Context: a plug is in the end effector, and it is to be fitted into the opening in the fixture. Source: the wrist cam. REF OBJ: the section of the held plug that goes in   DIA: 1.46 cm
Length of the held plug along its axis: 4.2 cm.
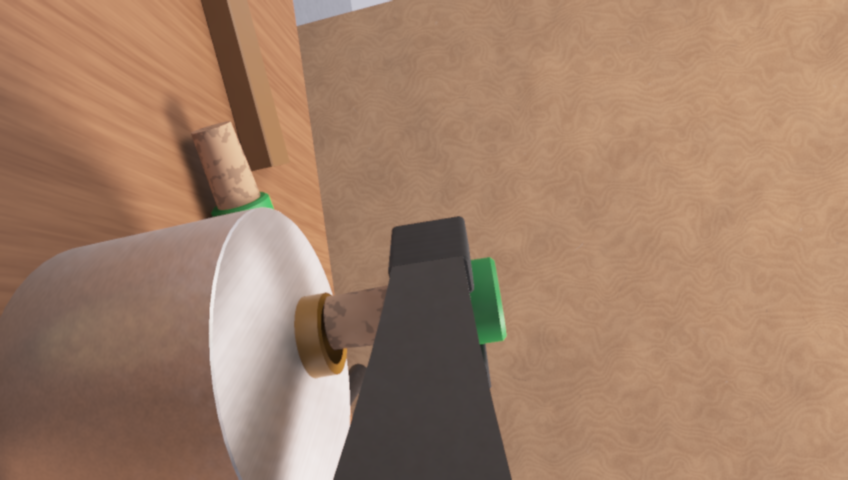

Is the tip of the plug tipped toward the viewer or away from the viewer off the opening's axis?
Toward
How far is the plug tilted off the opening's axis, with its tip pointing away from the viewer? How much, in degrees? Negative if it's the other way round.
-4
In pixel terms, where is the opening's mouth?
(332, 332)
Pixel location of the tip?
(332, 322)
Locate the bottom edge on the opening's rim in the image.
(337, 364)
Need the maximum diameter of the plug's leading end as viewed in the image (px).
53 px
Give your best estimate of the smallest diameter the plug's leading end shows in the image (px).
14 px
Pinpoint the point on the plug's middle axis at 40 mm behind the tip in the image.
(492, 299)
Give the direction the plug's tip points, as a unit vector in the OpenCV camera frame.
[-0.98, 0.16, 0.10]
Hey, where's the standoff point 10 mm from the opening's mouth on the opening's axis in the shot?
(371, 325)
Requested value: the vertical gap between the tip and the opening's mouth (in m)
0.0006 m
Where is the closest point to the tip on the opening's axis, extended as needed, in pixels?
(335, 332)
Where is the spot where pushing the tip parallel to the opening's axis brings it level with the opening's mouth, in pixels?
(329, 323)
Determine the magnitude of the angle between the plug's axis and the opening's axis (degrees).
4°
